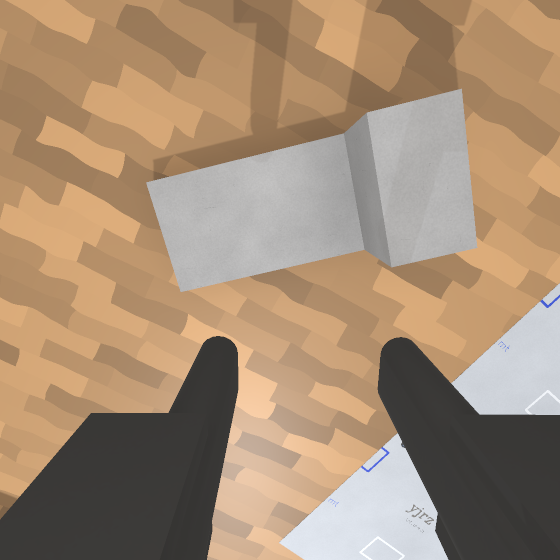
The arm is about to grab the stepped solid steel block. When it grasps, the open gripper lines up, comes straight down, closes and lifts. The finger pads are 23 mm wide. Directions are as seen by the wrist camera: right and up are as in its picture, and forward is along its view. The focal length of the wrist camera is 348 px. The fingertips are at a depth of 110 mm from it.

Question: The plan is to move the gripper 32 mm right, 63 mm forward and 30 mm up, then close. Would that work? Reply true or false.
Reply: false

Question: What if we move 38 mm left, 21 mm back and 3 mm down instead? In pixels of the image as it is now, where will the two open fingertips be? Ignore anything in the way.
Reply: (81, 403) and (254, 403)
